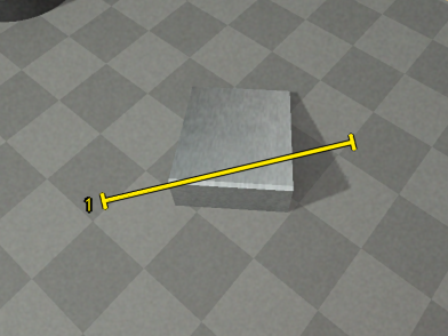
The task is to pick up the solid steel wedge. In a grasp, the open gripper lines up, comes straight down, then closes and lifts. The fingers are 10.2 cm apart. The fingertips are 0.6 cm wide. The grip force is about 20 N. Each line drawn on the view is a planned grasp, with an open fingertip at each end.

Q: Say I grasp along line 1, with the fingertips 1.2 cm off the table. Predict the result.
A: It's held firmly, and lifts cleanly.
